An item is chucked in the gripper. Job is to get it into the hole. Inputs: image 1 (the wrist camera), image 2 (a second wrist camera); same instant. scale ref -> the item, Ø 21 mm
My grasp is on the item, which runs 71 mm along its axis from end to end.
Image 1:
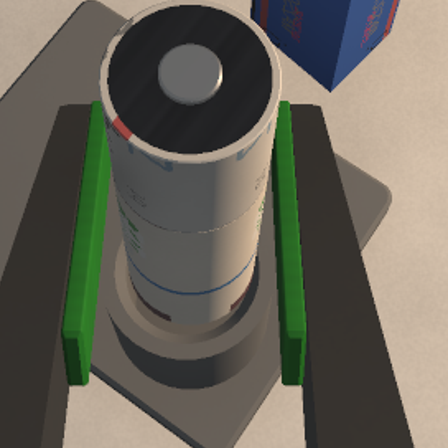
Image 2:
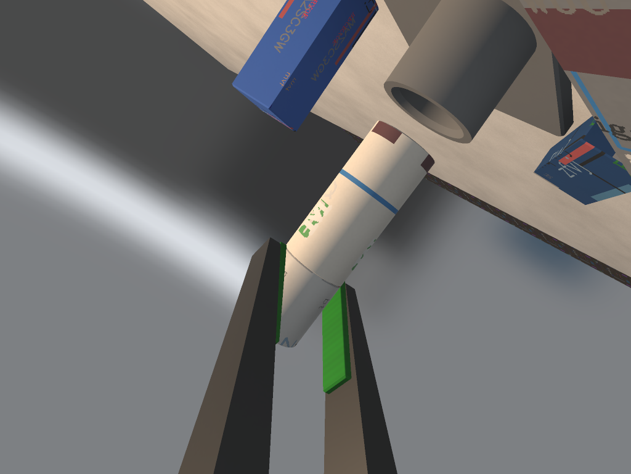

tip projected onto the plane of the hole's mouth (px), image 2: (427, 111)
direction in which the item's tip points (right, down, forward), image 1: [-0.02, 0.48, 0.88]
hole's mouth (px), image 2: (426, 113)
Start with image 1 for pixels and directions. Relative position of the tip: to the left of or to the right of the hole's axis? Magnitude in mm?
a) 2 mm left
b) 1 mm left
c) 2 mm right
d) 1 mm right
d
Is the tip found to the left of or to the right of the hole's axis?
right
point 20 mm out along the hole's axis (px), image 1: (184, 237)
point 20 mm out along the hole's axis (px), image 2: (387, 169)
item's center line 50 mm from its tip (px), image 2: (306, 274)
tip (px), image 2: (406, 141)
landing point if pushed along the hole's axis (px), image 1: (192, 278)
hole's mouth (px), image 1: (187, 269)
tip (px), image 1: (191, 263)
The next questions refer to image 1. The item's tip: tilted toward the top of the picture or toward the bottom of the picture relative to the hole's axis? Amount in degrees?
down, 2.3°
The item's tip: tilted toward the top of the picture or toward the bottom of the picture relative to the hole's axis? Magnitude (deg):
down, 2.3°
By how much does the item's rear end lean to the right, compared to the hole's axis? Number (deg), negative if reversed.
1.1
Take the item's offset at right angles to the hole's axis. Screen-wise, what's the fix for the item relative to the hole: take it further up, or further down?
Take it further up on the screen.
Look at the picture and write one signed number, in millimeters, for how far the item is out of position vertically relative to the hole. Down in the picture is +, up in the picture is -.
+2 mm
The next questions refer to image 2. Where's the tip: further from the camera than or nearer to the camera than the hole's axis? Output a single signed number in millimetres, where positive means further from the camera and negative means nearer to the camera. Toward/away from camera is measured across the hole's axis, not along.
-2
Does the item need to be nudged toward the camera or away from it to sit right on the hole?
Away from it
